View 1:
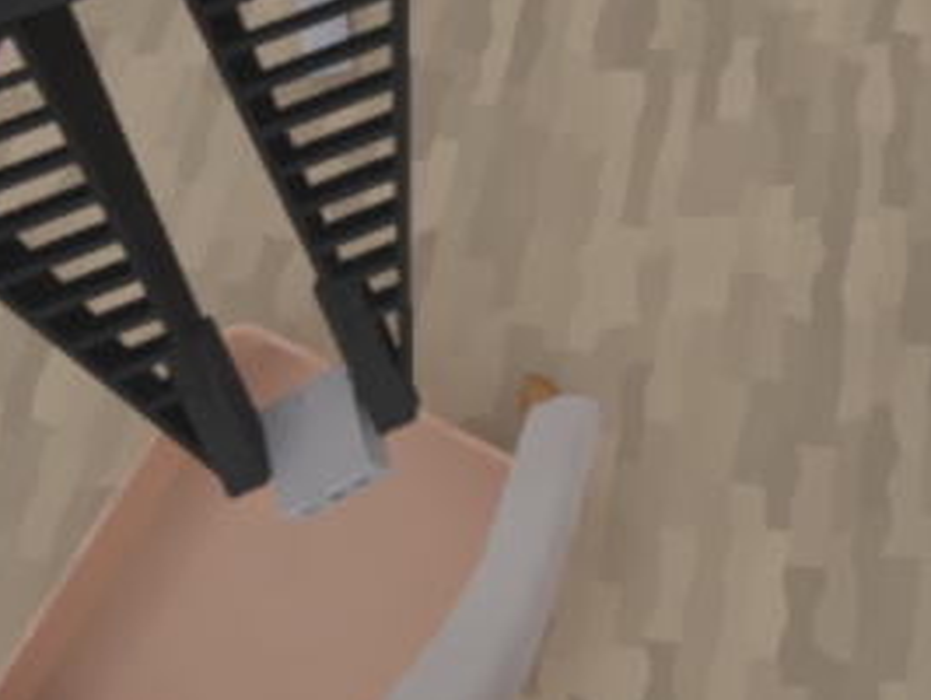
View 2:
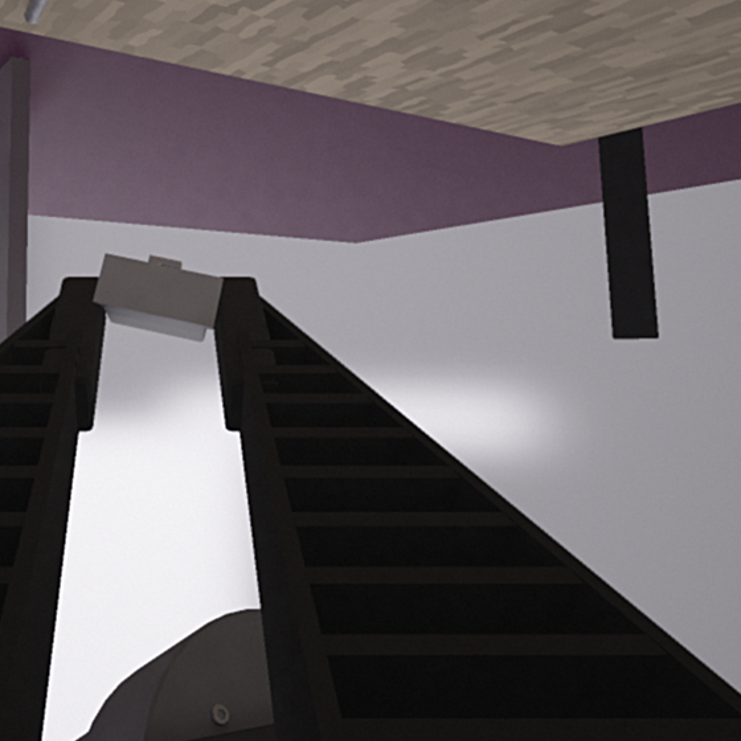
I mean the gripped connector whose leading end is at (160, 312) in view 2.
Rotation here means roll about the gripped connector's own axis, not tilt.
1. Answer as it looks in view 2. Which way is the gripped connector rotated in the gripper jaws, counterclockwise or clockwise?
clockwise

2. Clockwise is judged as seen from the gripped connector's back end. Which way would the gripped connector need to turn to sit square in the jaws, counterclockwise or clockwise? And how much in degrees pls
12.6° counterclockwise

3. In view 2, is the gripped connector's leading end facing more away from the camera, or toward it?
away
